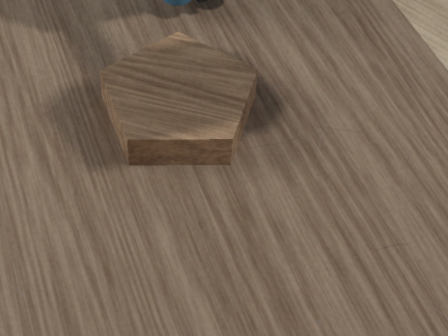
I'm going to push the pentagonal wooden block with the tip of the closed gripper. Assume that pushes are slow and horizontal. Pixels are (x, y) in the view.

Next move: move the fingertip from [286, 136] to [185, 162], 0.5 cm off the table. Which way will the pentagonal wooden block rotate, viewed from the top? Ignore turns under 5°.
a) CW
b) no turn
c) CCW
a
